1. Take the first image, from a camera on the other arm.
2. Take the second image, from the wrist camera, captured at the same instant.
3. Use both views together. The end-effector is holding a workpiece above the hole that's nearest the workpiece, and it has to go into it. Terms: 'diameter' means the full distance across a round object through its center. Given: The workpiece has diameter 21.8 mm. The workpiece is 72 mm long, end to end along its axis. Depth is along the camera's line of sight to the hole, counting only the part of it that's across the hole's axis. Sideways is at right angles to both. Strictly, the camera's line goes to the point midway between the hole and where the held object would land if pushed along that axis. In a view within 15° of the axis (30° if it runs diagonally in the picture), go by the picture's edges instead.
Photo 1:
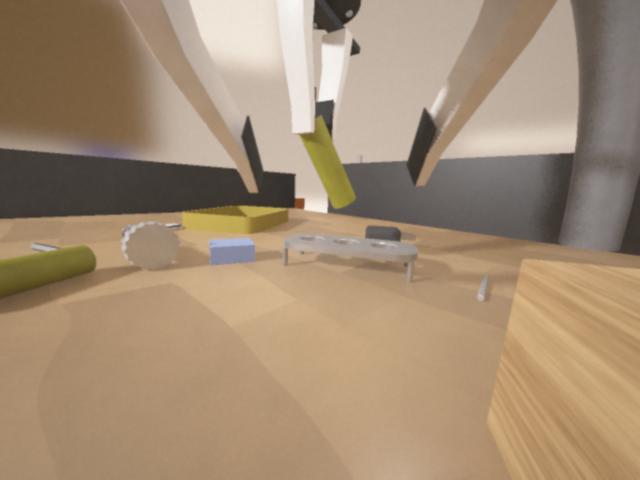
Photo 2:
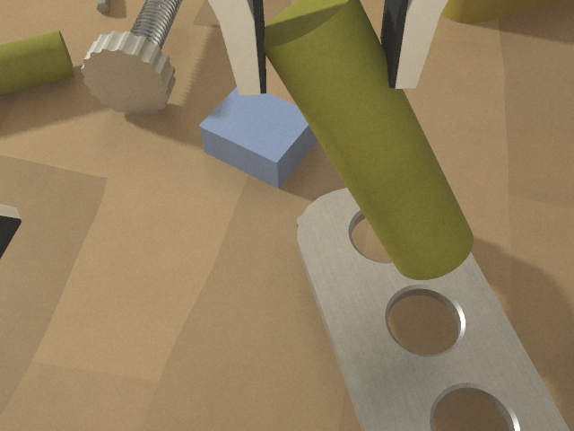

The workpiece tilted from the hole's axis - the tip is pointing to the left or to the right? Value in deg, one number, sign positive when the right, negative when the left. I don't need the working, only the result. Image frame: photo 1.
26
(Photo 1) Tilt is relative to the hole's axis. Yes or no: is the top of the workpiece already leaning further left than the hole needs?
yes
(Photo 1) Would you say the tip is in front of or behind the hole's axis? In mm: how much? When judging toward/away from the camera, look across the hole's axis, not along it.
1.7 mm in front
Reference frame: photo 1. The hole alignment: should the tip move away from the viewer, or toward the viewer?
away
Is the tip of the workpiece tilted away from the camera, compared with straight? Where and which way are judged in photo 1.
Yes
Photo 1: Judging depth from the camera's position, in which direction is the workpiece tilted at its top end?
Toward the camera's position
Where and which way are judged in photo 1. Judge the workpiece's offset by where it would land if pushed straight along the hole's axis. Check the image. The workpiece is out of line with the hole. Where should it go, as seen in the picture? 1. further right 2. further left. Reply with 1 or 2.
1
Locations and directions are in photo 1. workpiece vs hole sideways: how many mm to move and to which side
4.0 mm, right
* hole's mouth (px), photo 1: (346,241)
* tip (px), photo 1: (344,201)
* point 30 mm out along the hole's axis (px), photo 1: (348,209)
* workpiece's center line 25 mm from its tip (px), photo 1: (333,176)
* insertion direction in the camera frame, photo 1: [-0.04, 0.98, 0.21]
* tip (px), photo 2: (432,248)
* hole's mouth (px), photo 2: (424,319)
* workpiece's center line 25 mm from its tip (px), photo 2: (395,180)
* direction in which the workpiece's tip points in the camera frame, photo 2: [0.49, 0.69, 0.53]
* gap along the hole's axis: 36.7 mm
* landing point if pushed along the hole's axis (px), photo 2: (413,311)
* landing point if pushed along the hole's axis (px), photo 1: (341,241)
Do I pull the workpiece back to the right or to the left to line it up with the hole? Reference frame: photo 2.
right
